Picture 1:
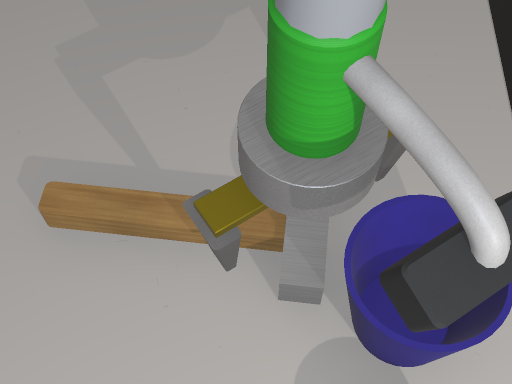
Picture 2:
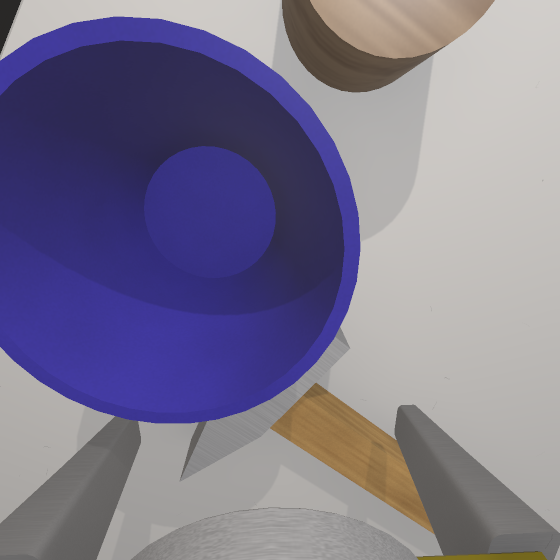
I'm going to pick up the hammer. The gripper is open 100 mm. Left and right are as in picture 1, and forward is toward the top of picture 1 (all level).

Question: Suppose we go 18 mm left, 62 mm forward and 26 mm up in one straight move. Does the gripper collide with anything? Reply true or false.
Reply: false
